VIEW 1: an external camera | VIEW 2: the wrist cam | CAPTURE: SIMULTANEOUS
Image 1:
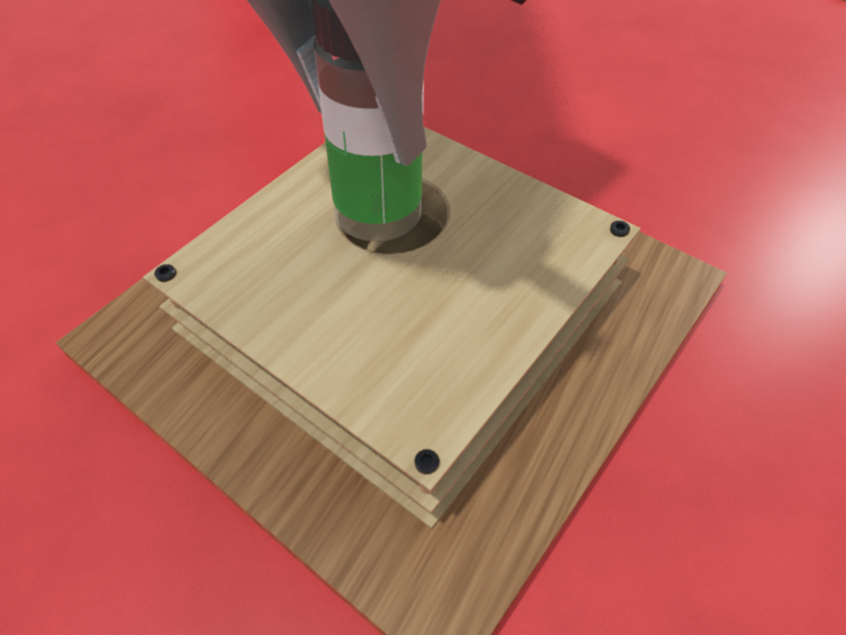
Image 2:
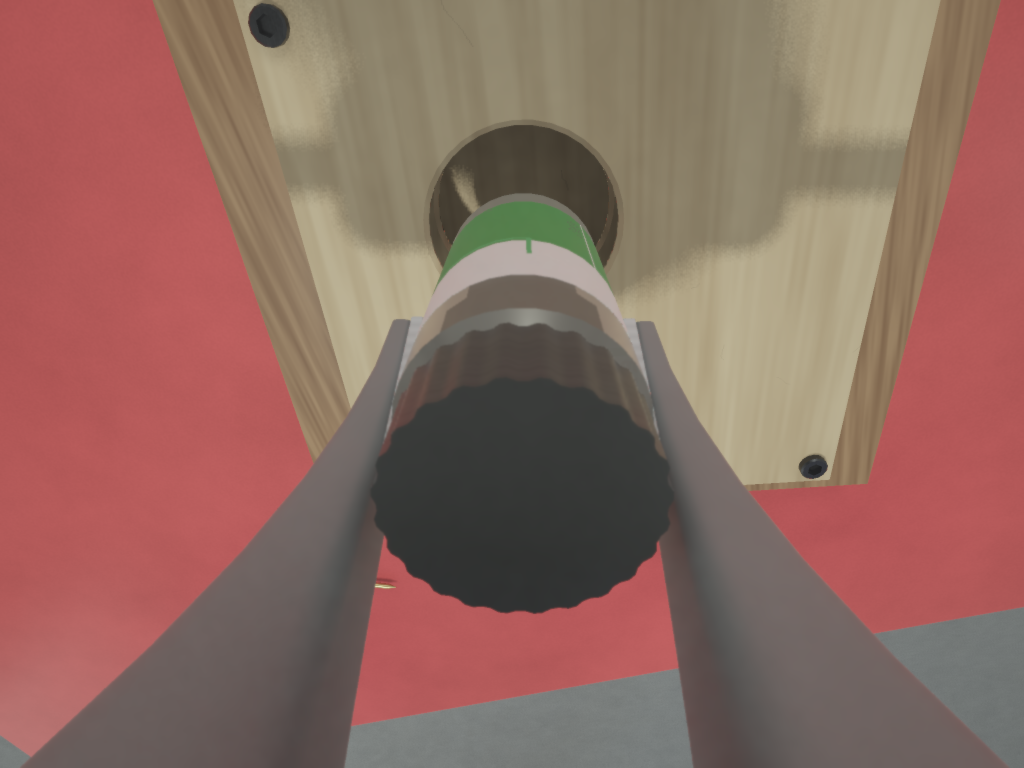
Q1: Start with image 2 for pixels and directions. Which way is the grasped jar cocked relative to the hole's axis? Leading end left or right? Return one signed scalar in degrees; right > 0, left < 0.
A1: 0

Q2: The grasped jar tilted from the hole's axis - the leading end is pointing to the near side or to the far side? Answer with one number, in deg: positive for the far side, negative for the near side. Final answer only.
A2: 3

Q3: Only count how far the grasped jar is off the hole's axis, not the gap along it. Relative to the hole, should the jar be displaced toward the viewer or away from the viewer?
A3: Toward the viewer

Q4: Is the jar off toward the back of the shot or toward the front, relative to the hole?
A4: Toward the back
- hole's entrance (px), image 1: [392, 211]
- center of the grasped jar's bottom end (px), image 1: [378, 215]
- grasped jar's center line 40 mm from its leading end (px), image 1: [373, 116]
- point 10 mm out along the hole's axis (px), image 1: [391, 190]
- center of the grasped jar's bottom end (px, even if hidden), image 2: [523, 265]
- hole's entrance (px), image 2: [523, 228]
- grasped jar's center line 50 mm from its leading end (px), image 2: [522, 375]
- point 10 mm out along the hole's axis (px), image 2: [523, 243]
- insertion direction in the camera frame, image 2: [0.02, -0.52, 0.85]
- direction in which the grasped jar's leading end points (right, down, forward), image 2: [0.02, -0.48, 0.88]
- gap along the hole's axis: 3 mm
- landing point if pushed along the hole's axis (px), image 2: [523, 260]
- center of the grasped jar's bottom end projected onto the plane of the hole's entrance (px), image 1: [378, 221]
